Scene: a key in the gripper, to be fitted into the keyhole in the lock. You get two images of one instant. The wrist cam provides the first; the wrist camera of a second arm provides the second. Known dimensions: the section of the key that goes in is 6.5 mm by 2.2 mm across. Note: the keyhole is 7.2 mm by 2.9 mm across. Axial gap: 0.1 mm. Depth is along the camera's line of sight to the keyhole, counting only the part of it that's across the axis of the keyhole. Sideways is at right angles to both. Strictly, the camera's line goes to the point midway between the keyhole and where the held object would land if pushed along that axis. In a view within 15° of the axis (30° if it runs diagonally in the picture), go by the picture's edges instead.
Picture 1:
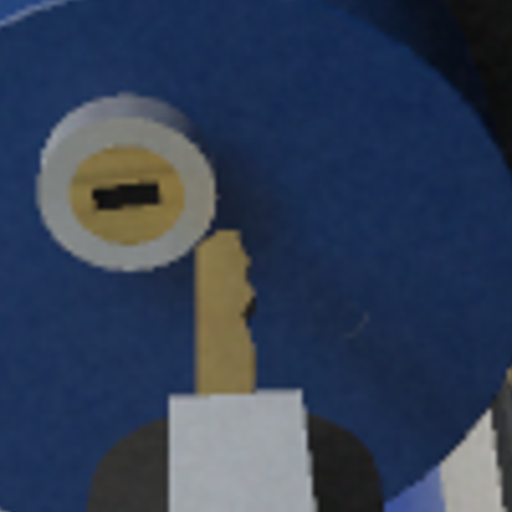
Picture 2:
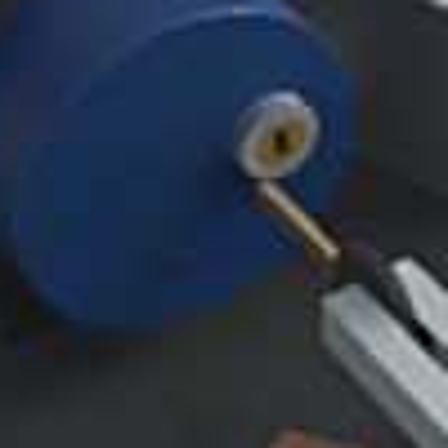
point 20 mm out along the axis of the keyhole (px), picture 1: (118, 299)
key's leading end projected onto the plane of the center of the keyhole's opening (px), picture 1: (228, 238)
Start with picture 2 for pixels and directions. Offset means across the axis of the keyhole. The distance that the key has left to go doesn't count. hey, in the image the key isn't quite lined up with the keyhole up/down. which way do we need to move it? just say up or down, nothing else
up
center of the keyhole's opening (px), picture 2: (281, 142)
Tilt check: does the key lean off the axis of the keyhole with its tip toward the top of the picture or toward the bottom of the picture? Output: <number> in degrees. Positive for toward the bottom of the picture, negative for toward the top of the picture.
0
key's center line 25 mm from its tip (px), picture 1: (232, 375)
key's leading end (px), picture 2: (259, 189)
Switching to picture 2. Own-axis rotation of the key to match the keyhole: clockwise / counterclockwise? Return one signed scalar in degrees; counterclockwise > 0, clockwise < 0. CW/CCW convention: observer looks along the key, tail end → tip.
+5
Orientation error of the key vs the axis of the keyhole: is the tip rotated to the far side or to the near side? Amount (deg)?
0°
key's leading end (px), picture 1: (228, 238)
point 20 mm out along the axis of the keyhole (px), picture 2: (331, 189)
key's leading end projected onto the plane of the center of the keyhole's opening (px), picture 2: (258, 188)
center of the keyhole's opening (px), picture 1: (126, 196)
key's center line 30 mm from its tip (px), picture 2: (334, 264)
